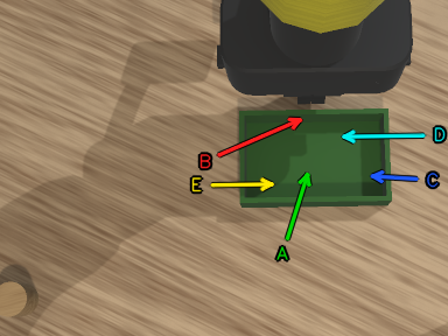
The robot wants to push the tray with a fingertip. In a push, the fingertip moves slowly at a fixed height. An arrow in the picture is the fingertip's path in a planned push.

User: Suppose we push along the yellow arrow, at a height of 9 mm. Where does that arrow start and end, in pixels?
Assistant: From (212, 185) to (271, 184)

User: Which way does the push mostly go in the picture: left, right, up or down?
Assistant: right

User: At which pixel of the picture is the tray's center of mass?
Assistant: (314, 159)

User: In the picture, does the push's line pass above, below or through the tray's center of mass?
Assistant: Below it

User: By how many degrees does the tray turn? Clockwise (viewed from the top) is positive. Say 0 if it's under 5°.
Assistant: -6
